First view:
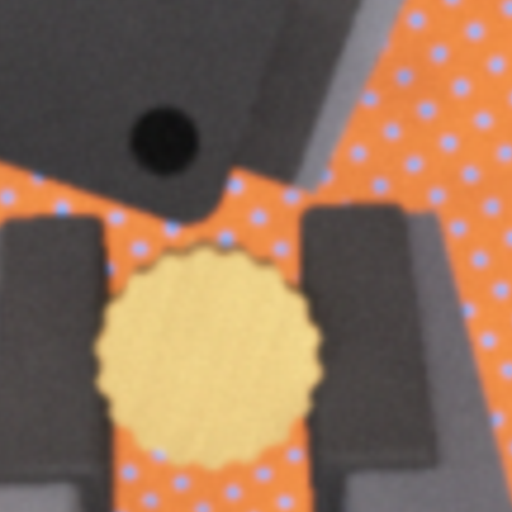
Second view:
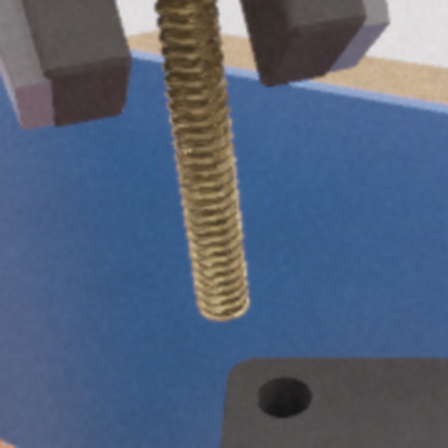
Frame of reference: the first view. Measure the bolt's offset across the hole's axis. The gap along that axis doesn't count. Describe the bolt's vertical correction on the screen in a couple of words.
Move it up
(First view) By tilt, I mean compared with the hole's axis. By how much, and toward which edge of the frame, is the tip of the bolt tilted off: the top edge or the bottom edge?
2° toward the top edge
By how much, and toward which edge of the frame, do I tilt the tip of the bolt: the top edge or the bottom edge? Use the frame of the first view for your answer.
2° toward the bottom edge
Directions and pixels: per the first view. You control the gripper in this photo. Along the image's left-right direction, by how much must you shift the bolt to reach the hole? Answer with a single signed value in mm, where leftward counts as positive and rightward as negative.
+3.6 mm
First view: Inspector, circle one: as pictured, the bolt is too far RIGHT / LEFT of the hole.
Right
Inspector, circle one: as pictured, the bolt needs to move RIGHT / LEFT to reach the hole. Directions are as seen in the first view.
Left
